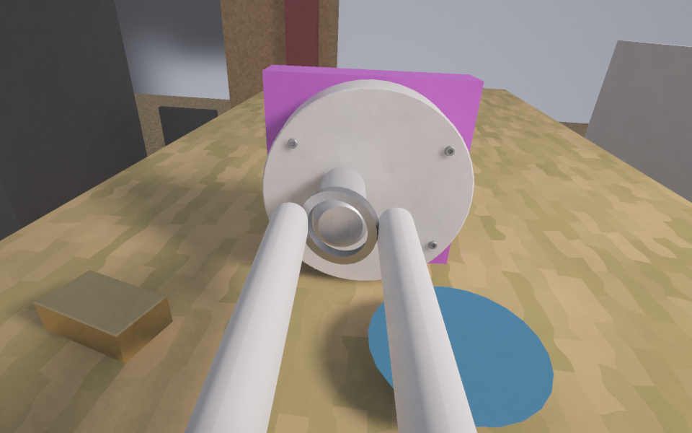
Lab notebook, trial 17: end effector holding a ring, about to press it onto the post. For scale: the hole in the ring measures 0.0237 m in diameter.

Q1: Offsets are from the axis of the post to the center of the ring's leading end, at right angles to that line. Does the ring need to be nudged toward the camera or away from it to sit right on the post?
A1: Away from it
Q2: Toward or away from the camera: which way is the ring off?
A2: Toward the camera
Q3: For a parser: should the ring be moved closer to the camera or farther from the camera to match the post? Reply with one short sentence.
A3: It should be moved farther from the camera.
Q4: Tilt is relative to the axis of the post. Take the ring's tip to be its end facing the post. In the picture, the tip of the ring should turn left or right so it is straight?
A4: left
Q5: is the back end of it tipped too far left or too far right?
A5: left
